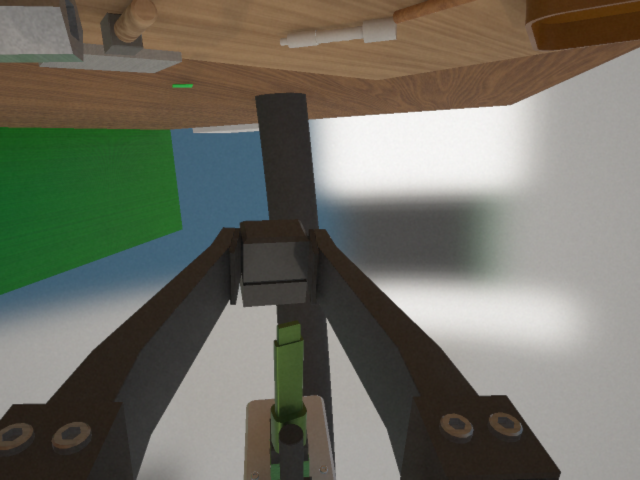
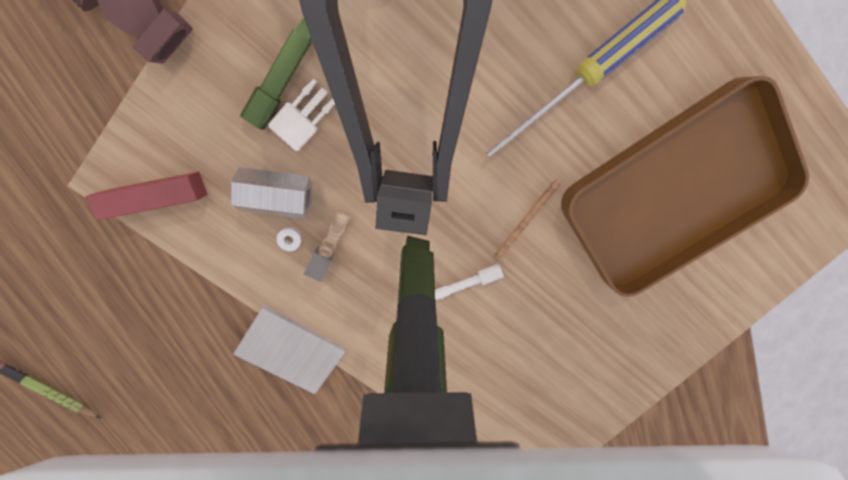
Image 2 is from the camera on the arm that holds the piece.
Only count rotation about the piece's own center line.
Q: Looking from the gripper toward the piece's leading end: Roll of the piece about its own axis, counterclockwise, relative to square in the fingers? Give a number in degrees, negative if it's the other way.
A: -17

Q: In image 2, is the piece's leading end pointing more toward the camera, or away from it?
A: Away

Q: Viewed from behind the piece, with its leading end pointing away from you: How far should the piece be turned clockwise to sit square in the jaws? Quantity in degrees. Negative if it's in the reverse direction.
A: -17

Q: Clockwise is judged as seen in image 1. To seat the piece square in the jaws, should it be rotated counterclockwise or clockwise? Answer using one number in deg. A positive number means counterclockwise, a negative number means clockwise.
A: -17

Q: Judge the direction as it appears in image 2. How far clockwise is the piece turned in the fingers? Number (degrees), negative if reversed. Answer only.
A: 17
